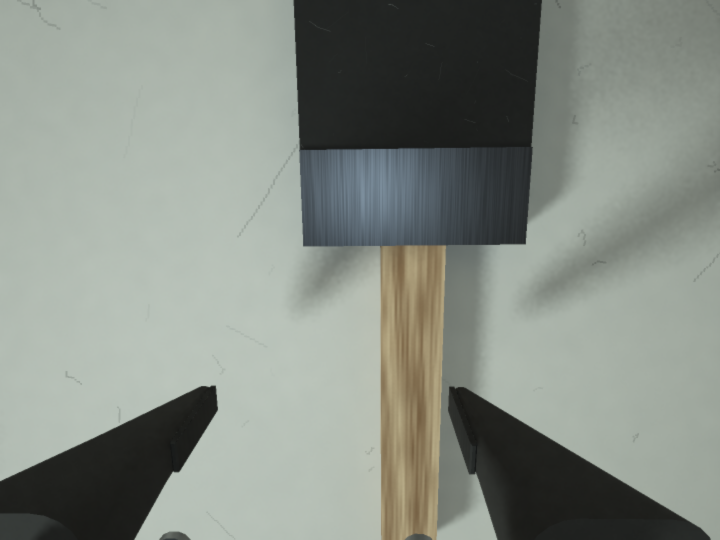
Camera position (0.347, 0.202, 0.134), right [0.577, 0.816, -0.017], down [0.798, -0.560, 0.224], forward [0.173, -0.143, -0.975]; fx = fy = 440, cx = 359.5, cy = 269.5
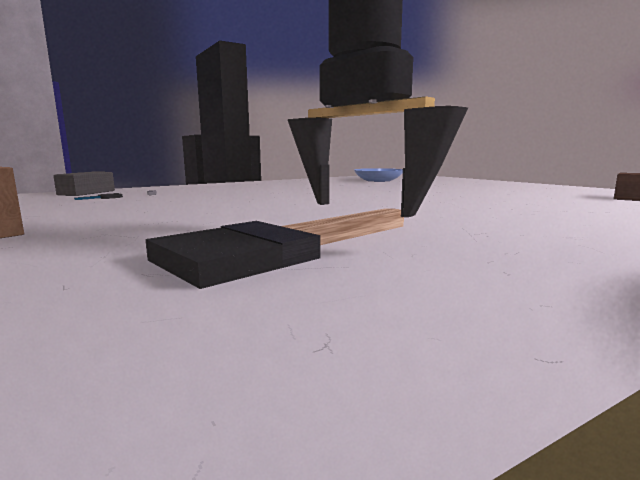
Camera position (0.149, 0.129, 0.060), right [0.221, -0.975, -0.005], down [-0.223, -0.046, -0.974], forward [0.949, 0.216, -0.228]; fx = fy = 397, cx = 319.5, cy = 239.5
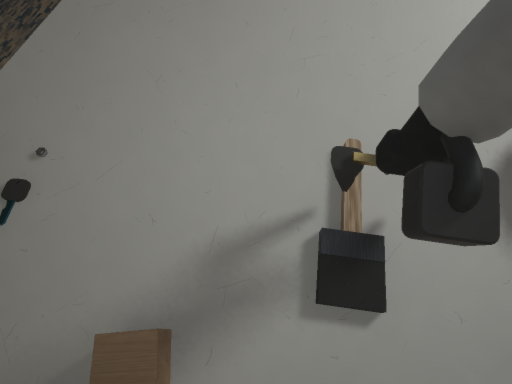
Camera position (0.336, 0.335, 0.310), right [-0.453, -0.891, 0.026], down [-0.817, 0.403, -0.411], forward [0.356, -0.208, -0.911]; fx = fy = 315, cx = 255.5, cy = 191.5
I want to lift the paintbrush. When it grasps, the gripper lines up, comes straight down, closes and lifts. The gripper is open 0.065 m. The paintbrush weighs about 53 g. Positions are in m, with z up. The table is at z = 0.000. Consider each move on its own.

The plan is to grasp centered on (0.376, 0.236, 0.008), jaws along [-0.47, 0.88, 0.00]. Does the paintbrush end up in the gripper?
No

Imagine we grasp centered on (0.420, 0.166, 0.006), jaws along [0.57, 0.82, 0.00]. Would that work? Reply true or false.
true

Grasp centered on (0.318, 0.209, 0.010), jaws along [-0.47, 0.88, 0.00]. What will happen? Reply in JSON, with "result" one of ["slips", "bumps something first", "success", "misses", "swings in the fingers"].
{"result": "slips"}

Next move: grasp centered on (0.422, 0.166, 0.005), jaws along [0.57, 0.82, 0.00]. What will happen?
It's held firmly, and lifts cleanly.

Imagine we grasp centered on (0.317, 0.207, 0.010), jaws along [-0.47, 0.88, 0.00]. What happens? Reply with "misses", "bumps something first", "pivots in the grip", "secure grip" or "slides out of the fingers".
slides out of the fingers

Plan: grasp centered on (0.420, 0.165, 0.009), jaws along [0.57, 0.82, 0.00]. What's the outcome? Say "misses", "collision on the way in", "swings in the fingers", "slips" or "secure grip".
secure grip

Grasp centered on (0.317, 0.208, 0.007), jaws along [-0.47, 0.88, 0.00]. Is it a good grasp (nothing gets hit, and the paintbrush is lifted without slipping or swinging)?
No.

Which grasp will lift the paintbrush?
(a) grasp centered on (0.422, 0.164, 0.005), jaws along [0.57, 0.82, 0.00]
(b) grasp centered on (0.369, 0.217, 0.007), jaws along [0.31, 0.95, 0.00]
(a)

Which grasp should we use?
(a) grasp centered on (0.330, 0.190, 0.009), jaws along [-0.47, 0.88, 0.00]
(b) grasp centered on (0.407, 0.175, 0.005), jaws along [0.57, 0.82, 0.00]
(b)
